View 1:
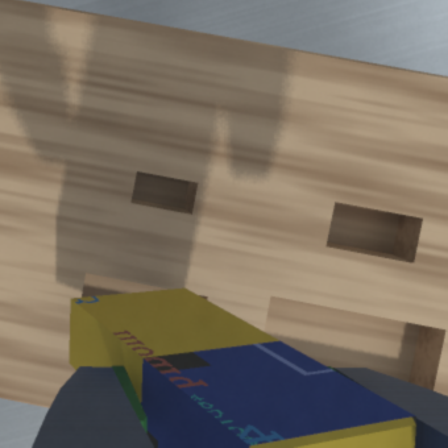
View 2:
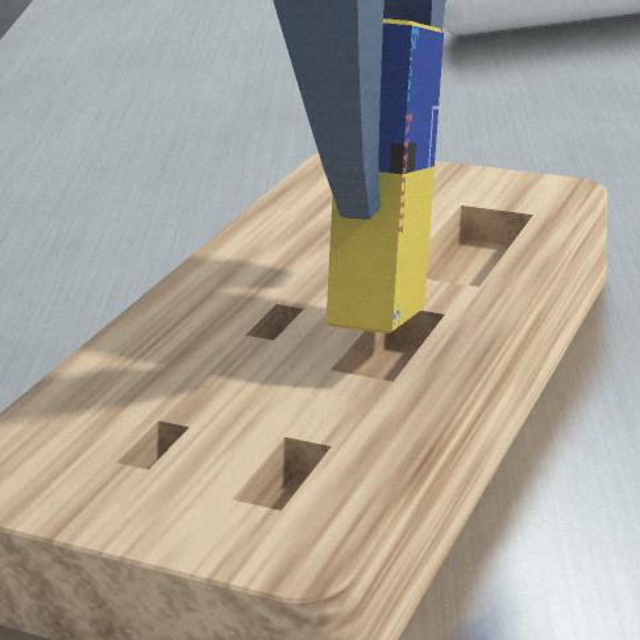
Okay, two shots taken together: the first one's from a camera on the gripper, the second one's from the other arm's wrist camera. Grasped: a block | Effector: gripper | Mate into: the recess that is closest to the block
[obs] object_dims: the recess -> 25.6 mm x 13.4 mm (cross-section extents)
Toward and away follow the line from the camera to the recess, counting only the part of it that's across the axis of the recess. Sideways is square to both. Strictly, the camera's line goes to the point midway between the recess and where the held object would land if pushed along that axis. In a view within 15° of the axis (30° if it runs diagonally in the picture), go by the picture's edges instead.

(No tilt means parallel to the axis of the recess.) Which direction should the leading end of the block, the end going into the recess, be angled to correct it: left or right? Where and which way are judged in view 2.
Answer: right

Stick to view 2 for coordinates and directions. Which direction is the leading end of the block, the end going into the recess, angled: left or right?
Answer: left

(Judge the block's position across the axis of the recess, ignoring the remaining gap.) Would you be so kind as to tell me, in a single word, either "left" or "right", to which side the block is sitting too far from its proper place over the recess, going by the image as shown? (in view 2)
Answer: left

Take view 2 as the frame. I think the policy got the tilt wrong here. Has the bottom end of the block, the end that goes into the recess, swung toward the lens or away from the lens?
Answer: toward

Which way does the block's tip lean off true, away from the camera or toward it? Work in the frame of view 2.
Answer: Toward

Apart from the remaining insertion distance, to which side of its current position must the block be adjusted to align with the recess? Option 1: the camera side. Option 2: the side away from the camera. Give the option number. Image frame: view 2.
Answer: 2

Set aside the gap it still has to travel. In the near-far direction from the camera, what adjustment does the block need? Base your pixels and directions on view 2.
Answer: Move it farther from the camera.

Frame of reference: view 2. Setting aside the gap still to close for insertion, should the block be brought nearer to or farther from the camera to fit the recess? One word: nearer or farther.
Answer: farther
